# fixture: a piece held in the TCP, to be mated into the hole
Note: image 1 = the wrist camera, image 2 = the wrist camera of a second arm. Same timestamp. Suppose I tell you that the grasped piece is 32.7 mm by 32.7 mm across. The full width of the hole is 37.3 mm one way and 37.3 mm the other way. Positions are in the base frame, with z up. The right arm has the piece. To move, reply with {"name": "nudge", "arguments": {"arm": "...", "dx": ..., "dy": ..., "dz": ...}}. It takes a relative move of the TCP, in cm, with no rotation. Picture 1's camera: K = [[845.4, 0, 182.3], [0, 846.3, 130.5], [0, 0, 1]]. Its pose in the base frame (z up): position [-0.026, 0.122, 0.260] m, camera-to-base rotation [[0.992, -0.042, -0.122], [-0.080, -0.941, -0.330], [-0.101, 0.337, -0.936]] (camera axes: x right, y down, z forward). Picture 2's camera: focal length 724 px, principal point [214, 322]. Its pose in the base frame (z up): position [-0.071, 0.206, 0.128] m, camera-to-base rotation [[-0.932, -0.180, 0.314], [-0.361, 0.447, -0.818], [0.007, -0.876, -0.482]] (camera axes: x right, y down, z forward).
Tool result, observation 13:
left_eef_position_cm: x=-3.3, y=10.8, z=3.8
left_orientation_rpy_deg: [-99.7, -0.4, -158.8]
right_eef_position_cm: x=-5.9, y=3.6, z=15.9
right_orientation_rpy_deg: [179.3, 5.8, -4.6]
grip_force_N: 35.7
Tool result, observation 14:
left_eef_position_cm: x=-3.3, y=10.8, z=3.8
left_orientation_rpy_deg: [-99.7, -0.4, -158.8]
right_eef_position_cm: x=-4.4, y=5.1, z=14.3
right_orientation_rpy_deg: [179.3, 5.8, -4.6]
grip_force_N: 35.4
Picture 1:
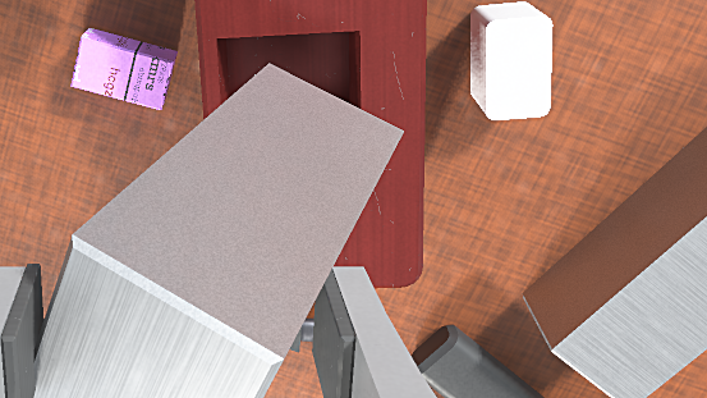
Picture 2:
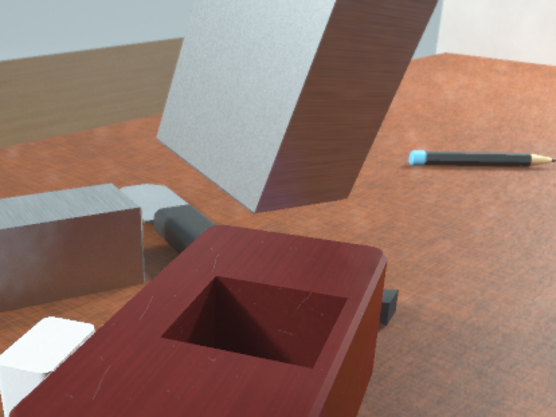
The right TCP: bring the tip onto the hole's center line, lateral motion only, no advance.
{"name": "nudge", "arguments": {"arm": "right", "dx": -0.3, "dy": 0.1, "dz": 0.0}}
